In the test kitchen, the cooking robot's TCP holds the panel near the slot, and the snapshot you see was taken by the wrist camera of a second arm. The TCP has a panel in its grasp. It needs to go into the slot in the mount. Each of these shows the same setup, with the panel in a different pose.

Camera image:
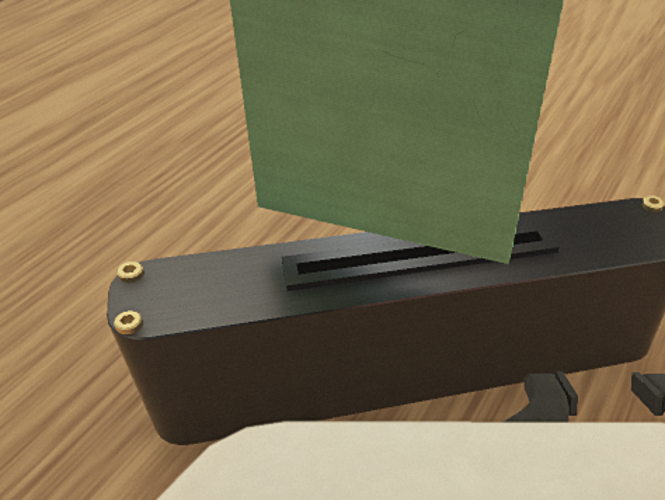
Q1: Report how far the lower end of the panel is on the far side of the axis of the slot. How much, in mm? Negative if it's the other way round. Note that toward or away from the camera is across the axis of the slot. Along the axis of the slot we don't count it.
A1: -2
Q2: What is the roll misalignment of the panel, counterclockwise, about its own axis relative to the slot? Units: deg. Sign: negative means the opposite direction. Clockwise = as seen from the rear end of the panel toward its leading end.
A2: -29
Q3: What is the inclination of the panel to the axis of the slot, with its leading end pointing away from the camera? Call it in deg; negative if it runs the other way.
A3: 0
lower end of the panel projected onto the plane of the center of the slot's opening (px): (383, 254)
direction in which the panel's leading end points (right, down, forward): [-0.09, 0.67, 0.73]

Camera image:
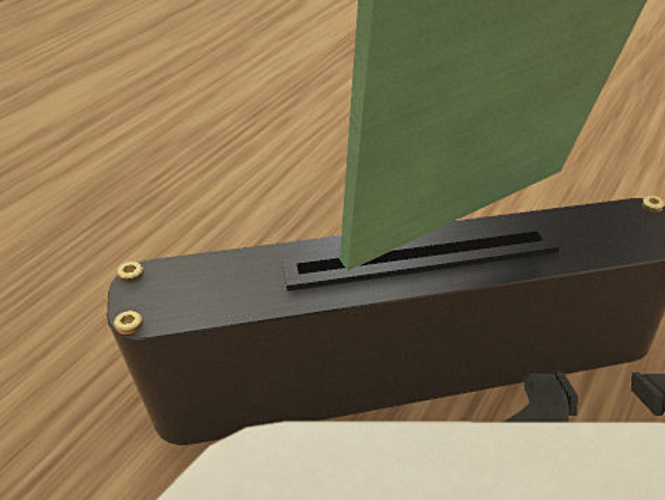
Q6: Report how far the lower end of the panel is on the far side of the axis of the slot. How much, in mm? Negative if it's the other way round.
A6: 0
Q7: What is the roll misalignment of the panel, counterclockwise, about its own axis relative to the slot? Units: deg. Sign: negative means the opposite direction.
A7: 20
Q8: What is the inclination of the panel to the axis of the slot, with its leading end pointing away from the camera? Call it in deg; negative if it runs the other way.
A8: 16
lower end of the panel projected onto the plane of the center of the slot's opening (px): (454, 252)
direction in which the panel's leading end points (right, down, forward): [-0.18, 0.43, 0.89]
